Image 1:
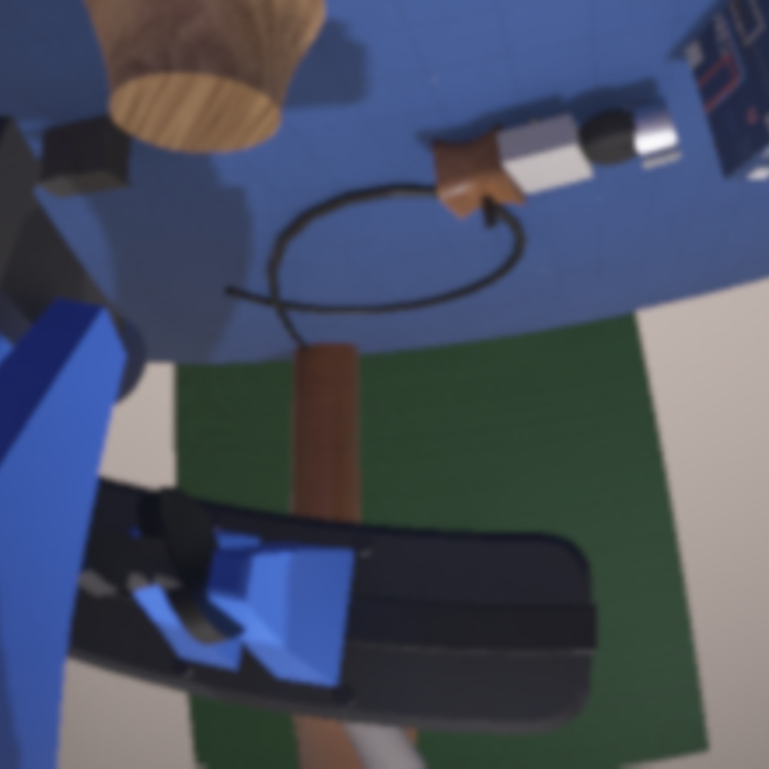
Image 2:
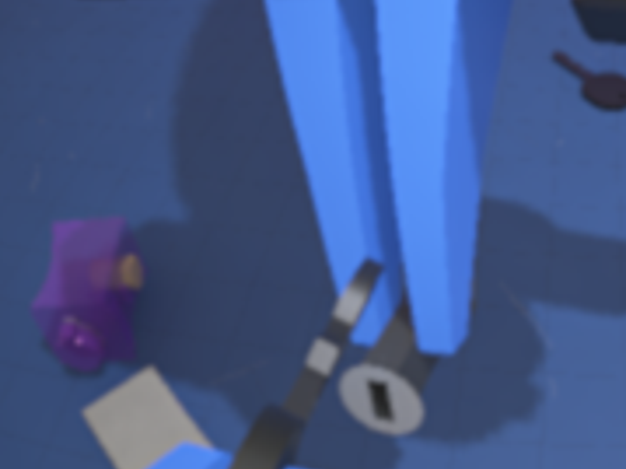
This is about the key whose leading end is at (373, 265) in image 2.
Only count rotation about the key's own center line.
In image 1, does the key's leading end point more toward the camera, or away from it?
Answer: toward
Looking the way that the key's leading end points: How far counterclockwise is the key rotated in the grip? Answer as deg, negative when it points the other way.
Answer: -29.7
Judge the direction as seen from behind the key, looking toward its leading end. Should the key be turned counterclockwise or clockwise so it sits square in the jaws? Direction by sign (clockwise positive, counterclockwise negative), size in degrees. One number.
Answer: -29.7
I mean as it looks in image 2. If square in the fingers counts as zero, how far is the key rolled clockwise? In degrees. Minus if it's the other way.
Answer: 29.7
